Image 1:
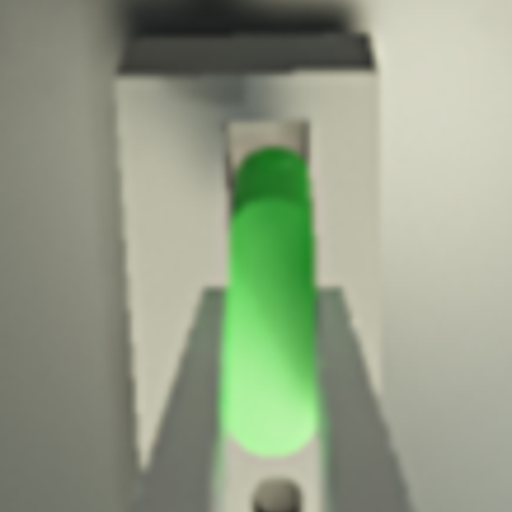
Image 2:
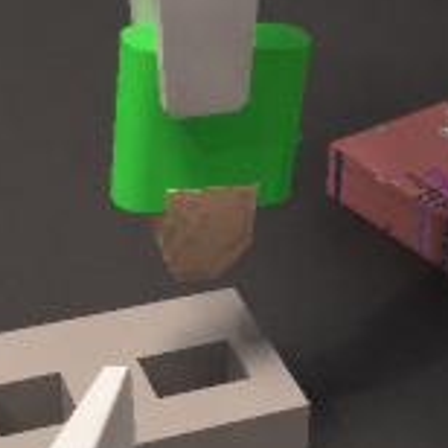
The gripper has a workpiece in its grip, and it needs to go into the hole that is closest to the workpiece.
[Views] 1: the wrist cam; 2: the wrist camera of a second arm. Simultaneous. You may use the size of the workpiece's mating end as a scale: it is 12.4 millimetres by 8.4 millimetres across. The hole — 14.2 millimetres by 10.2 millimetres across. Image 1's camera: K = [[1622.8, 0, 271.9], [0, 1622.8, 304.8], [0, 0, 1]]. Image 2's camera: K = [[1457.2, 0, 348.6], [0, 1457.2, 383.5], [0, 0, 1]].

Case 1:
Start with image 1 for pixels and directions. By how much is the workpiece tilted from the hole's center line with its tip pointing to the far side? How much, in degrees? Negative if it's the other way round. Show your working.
Tip at (273, 229)
30 mm back along its center line: (272, 313)
If it were straight, that would be at (273, 344)
The difference has a component of 30.0 px to the near side
At about 9.65 px/mm, that's 30.0 / 9.65 = 3.1 mm
Its rear end leans asin(3.1 / 30) = 6° that way, so its tip points to the far side
Final answer: 6
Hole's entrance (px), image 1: (268, 177)
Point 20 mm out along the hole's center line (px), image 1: (267, 238)
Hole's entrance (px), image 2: (193, 368)
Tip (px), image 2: (193, 272)
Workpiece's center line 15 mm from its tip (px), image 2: (203, 176)
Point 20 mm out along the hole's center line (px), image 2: (191, 253)
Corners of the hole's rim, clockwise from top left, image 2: (136, 358), (226, 339), (251, 378), (157, 399)
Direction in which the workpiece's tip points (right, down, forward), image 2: [-0.15, 0.80, 0.58]
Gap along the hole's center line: 17.2 mm
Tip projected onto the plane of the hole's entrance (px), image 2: (194, 370)
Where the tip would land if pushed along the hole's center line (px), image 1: (273, 177)
